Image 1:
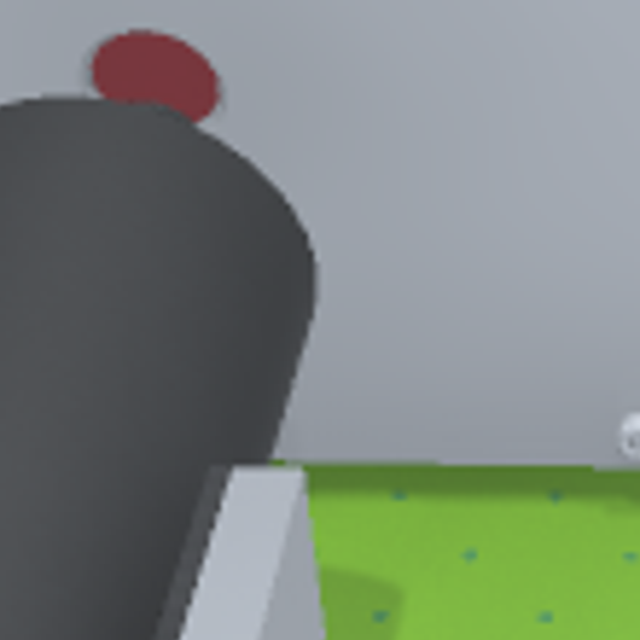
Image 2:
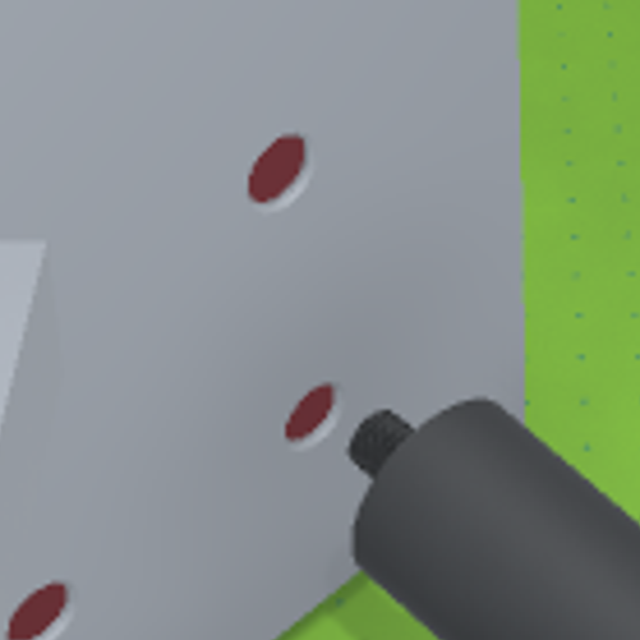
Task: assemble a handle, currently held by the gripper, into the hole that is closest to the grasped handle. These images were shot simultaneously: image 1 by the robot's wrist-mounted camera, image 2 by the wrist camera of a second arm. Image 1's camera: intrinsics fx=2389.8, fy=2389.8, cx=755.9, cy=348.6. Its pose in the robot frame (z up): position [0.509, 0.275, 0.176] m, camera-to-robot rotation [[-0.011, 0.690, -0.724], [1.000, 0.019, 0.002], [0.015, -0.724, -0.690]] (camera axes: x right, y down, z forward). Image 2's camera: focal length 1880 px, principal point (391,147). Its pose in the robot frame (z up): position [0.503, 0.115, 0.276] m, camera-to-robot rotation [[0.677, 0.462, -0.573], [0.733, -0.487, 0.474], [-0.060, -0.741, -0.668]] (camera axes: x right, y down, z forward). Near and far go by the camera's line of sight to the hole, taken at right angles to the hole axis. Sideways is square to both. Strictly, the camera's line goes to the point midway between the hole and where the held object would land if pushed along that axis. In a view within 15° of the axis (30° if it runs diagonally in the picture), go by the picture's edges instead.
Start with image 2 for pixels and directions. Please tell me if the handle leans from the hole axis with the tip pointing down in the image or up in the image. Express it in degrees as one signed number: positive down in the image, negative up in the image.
-1
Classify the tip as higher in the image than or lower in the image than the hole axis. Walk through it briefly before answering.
Tip at (371,435), hole at (315,416)
Gap along the axis ≈ 10.5 mm
Pushed straight in, it lands at (325,398)
Its miss has a component of 21.2 px up in the image
Scale that way ≈ 6.51 px/mm
Offset = 21.2 / 6.51 = 3.3 mm
Final answer: Higher
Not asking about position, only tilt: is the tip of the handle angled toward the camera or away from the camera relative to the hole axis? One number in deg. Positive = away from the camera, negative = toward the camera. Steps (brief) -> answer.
If it were straight, the handle would be seen about 60° from end-on
It's seen about 59° from end-on
Its tail end leans 60 - 59 = 1° toward the camera, so its tip points away from the camera
Final answer: 1
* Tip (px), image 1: (153,146)
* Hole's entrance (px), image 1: (152,89)
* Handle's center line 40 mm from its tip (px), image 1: (23,509)
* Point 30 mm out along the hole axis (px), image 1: (76,331)
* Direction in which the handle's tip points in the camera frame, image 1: [0.04, -0.69, 0.73]
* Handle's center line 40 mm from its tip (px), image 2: (558,597)
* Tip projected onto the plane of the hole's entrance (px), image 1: (177,67)
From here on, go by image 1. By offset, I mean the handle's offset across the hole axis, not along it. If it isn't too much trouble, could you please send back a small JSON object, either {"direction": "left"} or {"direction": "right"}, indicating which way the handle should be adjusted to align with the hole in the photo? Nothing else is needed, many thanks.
{"direction": "left"}
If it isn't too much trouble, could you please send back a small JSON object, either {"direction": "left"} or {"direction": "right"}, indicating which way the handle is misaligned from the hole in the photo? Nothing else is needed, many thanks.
{"direction": "right"}
